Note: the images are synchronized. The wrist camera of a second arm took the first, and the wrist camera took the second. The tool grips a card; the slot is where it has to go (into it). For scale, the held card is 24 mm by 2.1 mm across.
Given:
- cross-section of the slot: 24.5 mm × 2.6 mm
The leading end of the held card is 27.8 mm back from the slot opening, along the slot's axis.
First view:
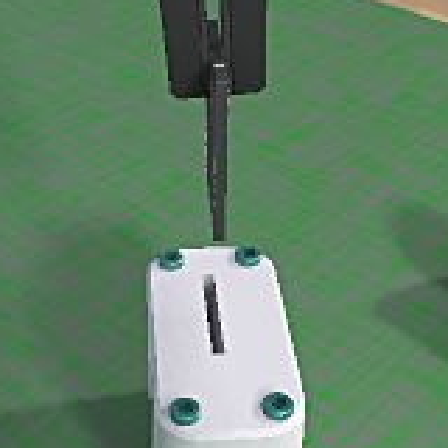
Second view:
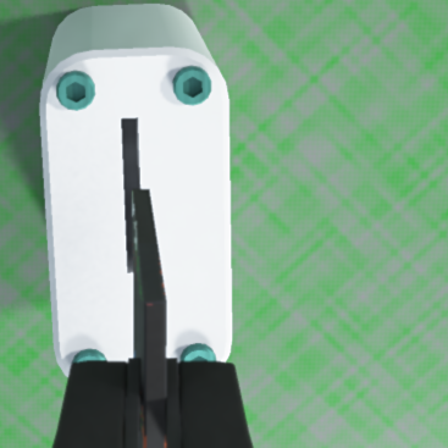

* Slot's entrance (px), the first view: (212, 312)
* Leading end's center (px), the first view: (215, 202)
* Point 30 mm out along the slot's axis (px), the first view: (214, 190)
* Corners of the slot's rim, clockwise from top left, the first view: (201, 274), (213, 274), (225, 353), (212, 354)
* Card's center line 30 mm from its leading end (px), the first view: (216, 59)
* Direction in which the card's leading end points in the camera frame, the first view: [0.02, 0.84, 0.54]
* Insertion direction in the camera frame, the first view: [0.02, 0.84, 0.54]
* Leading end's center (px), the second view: (141, 280)
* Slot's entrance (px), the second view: (132, 196)
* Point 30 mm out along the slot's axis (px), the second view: (140, 279)
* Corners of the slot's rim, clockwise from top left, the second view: (120, 118), (138, 117), (143, 272), (126, 273)
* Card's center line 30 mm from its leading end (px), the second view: (154, 408)
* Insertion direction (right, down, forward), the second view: [-0.05, -0.24, 0.97]
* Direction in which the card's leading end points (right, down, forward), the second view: [-0.05, -0.24, 0.97]
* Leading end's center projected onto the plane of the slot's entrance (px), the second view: (133, 203)
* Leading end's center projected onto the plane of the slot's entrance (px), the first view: (213, 315)

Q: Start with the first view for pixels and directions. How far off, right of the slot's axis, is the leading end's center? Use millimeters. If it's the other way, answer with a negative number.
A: 0.2

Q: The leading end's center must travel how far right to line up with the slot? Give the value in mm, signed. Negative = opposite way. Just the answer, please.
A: -0.2

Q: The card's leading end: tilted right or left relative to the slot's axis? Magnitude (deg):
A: 0.0 degrees

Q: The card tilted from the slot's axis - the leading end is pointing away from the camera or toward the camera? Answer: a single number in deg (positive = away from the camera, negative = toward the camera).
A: 0.0

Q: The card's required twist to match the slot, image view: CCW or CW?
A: CCW

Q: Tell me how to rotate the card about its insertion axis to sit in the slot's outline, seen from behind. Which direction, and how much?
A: Counterclockwise, 1.8 degrees

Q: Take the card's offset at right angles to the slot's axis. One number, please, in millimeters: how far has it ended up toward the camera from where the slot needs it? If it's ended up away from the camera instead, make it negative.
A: +1.1 mm

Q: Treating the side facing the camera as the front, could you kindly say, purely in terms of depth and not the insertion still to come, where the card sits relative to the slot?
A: In front of it
